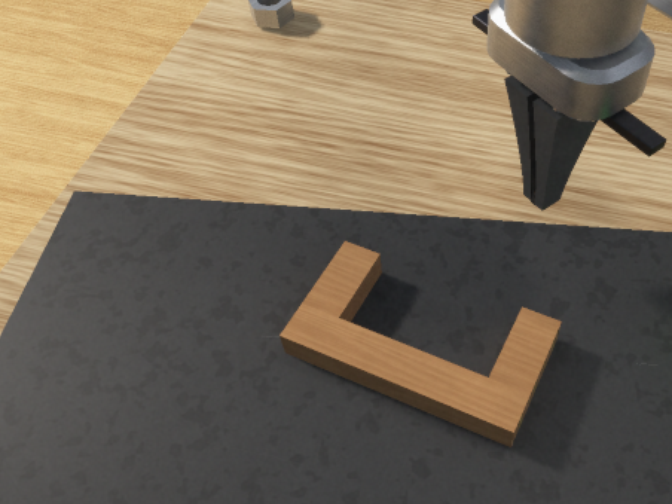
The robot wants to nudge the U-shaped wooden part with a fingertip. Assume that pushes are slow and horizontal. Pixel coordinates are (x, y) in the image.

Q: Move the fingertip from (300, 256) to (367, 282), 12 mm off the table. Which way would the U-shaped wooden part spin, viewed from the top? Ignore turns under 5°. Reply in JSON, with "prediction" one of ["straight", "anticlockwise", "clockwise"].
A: {"prediction": "clockwise"}
